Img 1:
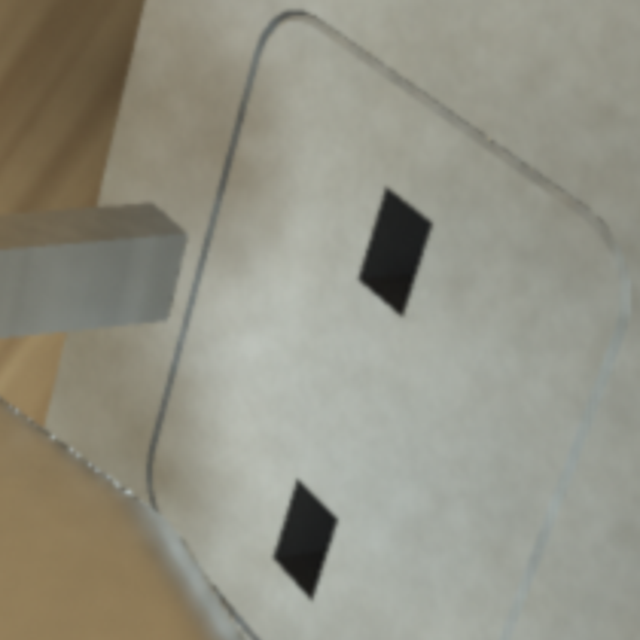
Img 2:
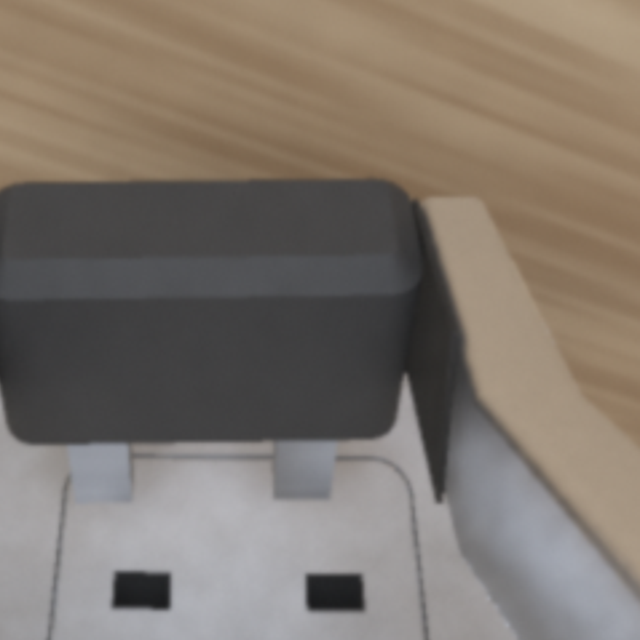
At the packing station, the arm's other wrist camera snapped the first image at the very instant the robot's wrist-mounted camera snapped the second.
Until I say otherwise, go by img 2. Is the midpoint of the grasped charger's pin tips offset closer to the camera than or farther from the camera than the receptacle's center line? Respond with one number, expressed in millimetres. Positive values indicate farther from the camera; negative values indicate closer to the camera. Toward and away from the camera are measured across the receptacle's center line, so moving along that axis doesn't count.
7
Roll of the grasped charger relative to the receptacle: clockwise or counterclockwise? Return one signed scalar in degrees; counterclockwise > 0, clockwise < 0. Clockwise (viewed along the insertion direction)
1
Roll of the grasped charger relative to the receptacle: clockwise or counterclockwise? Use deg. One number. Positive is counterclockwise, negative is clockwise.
1
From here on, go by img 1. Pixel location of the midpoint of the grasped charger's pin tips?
(132, 407)
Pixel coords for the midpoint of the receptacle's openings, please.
(347, 400)
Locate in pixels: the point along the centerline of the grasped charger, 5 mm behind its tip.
(65, 415)
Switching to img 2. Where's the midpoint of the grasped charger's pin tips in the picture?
(203, 487)
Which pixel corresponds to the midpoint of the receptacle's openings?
(238, 591)
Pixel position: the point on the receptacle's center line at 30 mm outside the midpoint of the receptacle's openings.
(243, 455)
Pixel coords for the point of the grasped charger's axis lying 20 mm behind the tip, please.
(202, 387)
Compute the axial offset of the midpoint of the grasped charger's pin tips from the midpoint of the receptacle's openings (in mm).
11
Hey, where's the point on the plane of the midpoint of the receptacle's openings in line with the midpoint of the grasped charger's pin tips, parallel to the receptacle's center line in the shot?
(203, 531)
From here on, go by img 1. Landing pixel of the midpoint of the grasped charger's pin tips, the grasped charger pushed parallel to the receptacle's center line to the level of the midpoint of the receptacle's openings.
(267, 390)
